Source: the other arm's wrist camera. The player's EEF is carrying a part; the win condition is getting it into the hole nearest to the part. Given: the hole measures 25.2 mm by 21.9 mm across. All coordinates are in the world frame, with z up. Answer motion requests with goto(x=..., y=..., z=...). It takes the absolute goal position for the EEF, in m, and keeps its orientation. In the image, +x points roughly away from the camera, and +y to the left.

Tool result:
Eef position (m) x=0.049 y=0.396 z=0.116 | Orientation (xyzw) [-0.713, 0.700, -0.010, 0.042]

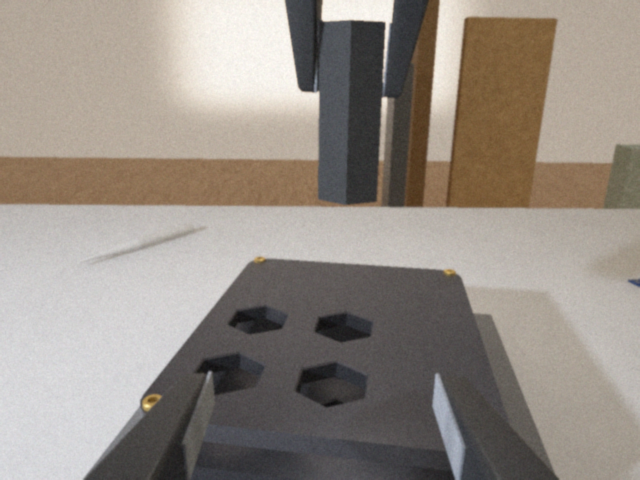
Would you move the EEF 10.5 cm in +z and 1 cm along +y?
goto(x=0.049, y=0.406, z=0.221)
